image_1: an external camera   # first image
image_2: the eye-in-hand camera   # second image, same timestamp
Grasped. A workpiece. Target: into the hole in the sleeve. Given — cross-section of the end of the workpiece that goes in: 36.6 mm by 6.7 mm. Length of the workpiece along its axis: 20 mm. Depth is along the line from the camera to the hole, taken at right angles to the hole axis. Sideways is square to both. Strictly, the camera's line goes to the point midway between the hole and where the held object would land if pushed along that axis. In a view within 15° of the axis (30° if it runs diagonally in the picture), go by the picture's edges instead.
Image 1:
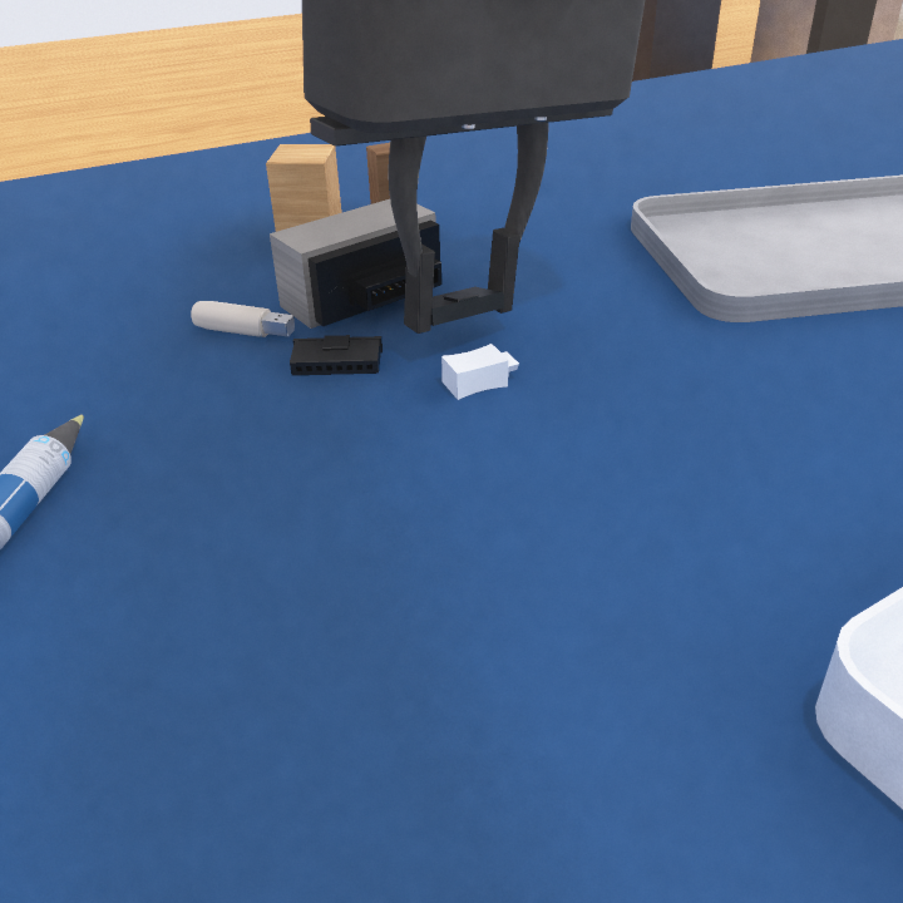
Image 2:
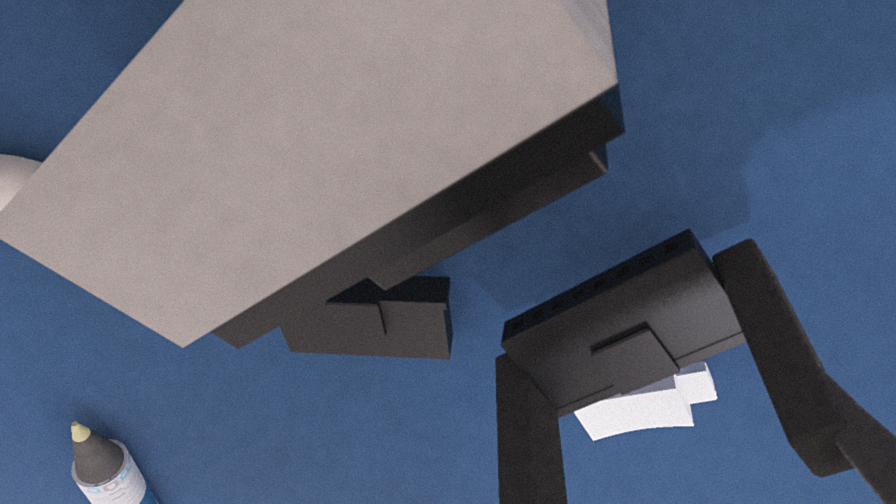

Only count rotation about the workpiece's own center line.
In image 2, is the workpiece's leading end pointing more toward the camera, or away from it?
toward

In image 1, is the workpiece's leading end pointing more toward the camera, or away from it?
away

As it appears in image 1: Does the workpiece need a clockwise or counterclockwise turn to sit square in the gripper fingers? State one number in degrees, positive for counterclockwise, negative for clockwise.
0
